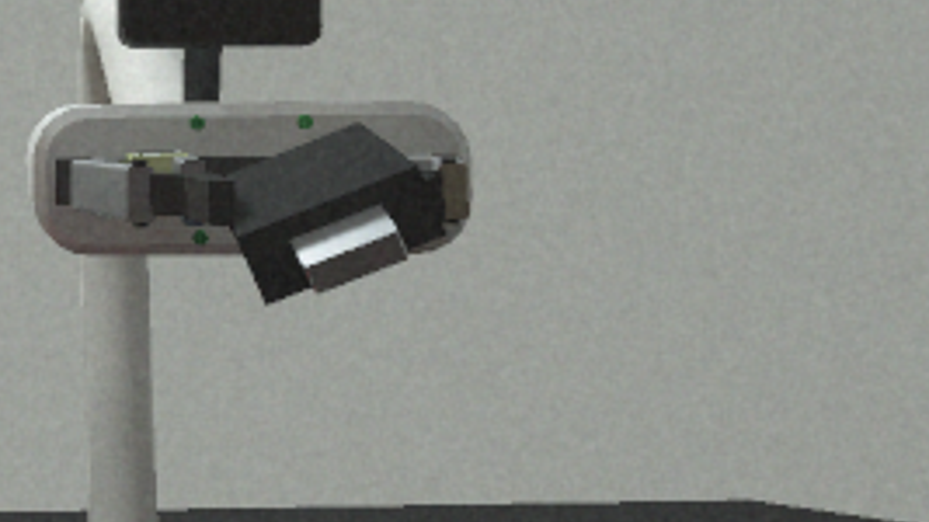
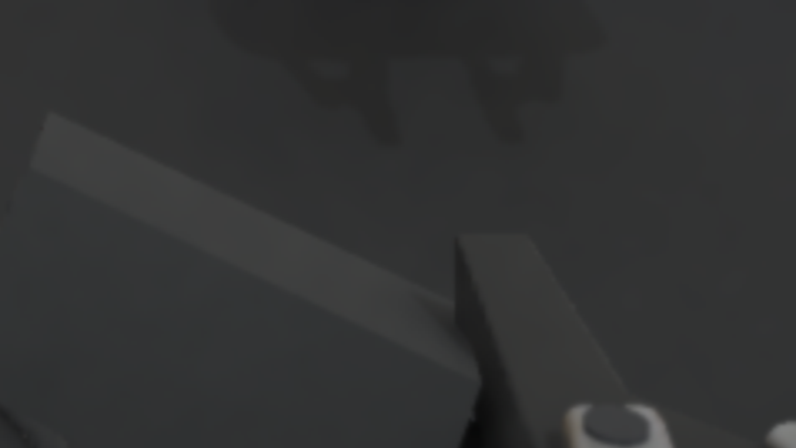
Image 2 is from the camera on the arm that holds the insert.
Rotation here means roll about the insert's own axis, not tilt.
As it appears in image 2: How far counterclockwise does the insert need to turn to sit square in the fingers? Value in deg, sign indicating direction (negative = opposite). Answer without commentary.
23
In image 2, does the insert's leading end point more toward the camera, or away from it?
away
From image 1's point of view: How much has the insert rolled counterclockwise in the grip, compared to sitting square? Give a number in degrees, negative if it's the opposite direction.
23
